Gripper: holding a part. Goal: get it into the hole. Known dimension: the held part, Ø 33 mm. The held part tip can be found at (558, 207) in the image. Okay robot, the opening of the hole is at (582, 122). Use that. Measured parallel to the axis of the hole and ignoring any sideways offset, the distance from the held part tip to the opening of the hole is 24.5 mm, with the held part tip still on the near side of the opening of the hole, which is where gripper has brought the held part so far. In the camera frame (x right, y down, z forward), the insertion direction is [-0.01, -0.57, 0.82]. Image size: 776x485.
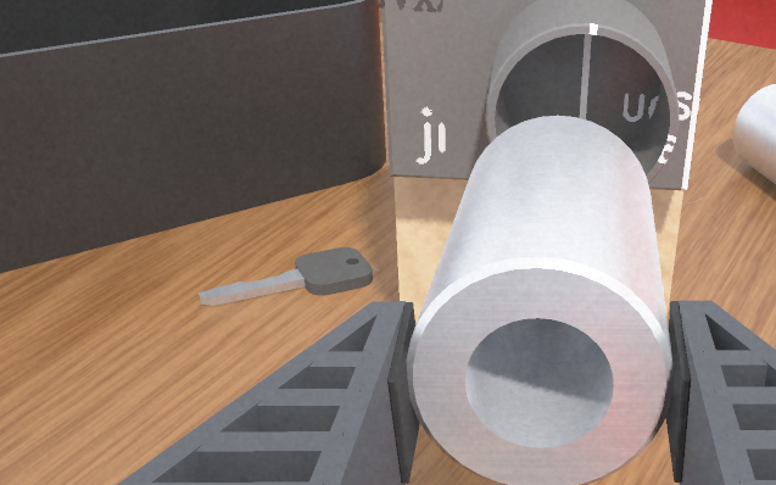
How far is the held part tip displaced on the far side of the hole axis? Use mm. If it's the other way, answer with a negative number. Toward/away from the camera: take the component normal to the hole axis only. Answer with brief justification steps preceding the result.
Tip at (558, 207), hole at (582, 122)
Gap along the axis ≈ 24.5 mm
Pushed straight in, it lands at (558, 153)
Its miss has a component of 30.5 px to the far side
Scale that way ≈ 4.85 px/mm
Offset = 30.5 / 4.85 = 6.3 mm
=> +6.3
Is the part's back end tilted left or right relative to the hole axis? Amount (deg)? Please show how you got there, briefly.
Tip at (558, 207)
50 mm back along its center line: (544, 334)
If it were straight, that would be at (557, 368)
The difference has a component of 11.4 px left
At about 7.38 px/mm, that's 11.4 / 7.38 = 1.5 mm
Its back end leans asin(1.5 / 50) = 2° that way, so its tip points right
=> Left, 2°
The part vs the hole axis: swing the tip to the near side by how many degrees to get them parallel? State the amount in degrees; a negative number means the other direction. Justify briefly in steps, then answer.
If it were straight, the part would be seen about 26° from end-on
It's seen about 20° from end-on
Its back end leans 26 - 20 = 6° to the near side, so its tip points to the far side
=> +6
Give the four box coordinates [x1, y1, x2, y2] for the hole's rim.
[495, 34, 670, 202]
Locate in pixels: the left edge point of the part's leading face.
(466, 208)
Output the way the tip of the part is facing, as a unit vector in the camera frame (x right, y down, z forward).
[0.03, -0.48, 0.88]
